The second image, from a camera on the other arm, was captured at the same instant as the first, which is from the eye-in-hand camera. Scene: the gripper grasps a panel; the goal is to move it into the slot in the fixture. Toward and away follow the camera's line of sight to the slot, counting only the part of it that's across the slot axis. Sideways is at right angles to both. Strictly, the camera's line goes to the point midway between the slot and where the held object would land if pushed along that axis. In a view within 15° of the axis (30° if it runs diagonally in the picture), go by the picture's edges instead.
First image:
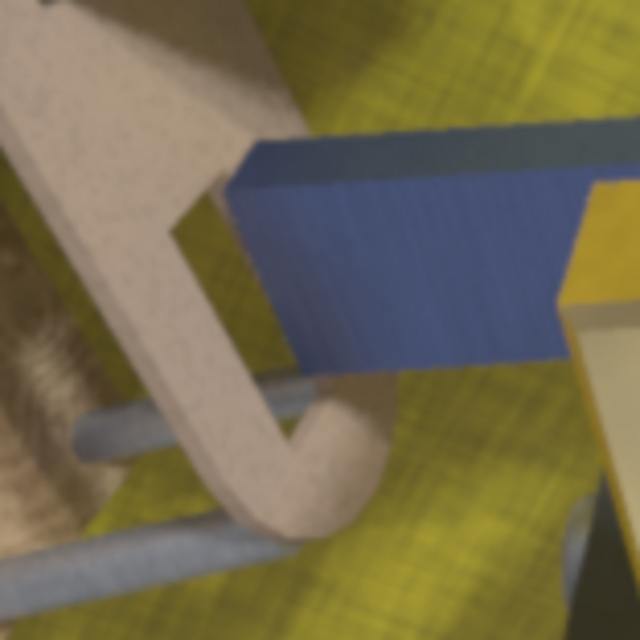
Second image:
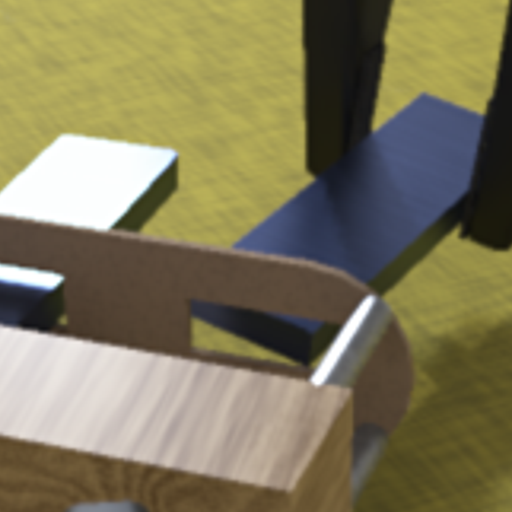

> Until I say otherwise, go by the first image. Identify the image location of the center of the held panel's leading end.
(277, 261)
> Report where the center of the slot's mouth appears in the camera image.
(257, 316)
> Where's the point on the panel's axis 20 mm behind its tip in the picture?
(525, 245)
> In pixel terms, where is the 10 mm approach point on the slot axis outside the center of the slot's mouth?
(374, 288)
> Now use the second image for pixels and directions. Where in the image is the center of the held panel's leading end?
(248, 323)
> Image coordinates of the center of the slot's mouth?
(267, 333)
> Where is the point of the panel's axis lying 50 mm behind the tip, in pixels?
(407, 184)
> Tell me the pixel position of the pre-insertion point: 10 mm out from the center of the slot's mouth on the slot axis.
(290, 299)
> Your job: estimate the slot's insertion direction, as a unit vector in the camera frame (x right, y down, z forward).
[-0.34, 0.52, -0.78]
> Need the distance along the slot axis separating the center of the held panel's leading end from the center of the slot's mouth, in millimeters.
3.1 mm
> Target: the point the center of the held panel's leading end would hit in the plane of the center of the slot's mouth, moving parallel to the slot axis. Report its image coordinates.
(240, 334)
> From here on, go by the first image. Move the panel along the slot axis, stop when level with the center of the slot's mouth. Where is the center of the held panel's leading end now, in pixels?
(240, 270)
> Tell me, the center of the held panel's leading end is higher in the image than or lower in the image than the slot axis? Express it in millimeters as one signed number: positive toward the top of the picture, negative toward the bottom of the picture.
3.9
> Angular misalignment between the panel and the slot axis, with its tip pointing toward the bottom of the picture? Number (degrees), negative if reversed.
-9
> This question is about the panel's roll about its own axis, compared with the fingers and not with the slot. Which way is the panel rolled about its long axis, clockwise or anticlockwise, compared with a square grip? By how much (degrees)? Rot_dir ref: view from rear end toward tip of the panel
0°
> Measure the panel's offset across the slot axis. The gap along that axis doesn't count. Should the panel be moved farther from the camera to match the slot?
Yes
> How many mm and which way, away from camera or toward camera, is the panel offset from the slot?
1.0 mm toward the camera.
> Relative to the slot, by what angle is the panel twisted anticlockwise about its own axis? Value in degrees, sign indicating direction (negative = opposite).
9
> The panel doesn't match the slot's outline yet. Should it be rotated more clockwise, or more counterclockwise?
It should be rotated more clockwise.
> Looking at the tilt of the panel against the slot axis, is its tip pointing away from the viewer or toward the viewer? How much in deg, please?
Toward, 4°
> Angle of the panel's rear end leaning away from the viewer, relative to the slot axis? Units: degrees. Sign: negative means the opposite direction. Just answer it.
4
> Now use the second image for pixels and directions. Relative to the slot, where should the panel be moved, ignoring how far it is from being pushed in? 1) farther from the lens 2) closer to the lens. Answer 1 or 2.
2
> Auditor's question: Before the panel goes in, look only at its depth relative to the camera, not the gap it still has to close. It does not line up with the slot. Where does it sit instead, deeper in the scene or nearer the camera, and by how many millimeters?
Deeper in the scene, 2.8 mm
